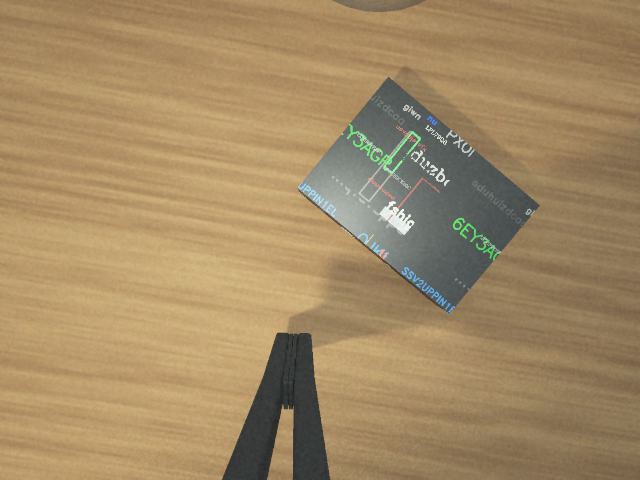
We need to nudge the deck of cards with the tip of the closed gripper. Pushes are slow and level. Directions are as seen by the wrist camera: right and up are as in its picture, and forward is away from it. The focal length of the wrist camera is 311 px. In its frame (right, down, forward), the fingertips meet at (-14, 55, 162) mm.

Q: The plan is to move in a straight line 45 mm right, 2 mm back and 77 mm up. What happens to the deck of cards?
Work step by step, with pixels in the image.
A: The push goes from (293, 345) to (381, 195).
In the image, it goes mostly up.
The center of mass is at (413, 198).
The push's line passes left of the center of mass.
Pushing up, left of the center of mass, turns it clockwise.
Answer: It slides, and turns clockwise by about 20° (seen from above).
